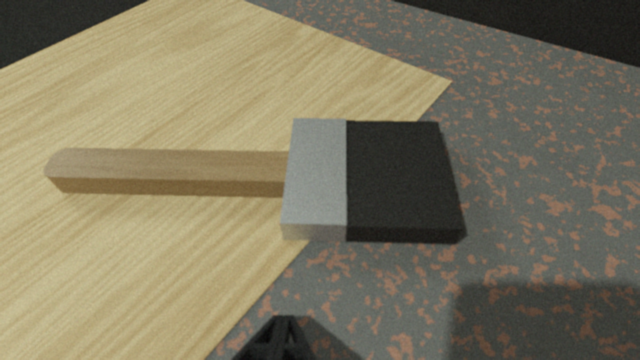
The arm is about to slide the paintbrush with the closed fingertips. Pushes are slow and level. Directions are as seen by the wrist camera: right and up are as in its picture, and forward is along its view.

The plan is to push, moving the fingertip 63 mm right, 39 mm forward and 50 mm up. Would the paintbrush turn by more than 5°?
Yes
